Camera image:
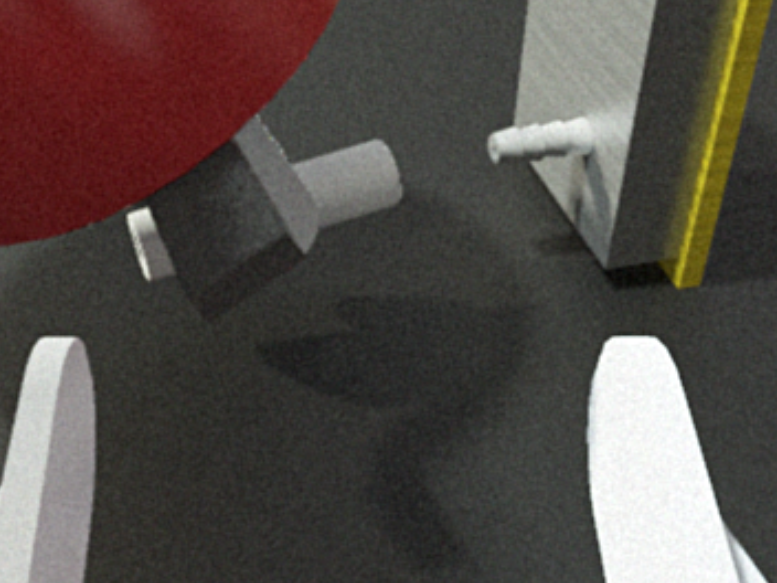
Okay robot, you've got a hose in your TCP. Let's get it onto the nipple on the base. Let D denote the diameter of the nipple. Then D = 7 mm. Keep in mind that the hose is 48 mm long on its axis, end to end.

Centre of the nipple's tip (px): (493, 149)
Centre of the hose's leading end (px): (387, 171)
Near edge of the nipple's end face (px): (498, 148)
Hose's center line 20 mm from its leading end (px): (287, 202)
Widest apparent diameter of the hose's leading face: 67 px
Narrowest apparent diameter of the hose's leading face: 19 px
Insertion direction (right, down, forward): [0.98, -0.14, 0.16]
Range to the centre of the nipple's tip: 22.2 cm
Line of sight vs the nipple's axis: 70.2°
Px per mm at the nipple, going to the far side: 1.8
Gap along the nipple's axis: 19.9 mm
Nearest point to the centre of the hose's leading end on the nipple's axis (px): (391, 163)
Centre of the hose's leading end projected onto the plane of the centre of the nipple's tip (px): (488, 157)
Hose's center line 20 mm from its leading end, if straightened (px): (282, 186)
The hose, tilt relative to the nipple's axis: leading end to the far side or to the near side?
Far side
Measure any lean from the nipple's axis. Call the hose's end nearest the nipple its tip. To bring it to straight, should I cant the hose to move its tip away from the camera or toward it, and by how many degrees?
Tip toward the camera, 2.2°
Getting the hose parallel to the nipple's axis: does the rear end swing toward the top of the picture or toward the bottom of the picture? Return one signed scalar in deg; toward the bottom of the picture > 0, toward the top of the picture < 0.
-8.8
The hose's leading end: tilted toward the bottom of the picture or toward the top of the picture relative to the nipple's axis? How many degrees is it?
8.8° up
